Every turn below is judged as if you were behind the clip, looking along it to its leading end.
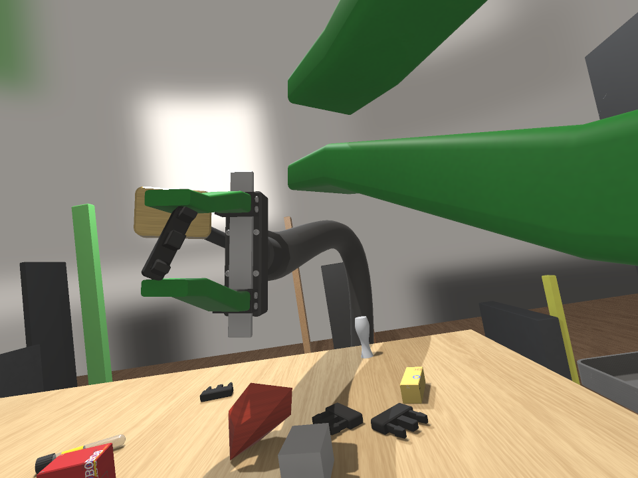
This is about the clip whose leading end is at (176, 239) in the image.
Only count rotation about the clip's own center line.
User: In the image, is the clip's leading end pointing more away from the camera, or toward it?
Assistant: toward
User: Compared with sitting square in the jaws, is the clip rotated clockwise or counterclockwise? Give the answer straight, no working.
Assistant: counterclockwise
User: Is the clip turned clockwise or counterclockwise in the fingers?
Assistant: counterclockwise
